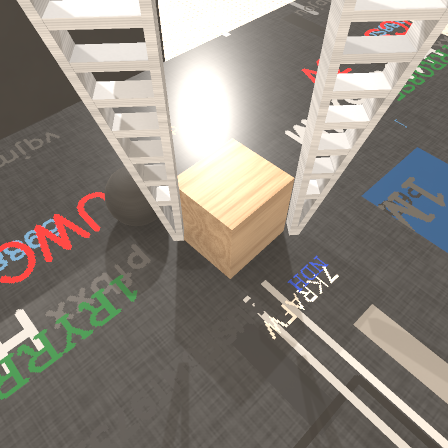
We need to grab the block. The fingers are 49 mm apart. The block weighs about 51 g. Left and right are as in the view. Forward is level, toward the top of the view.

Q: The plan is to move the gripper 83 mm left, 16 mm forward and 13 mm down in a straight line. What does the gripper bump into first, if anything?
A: The block
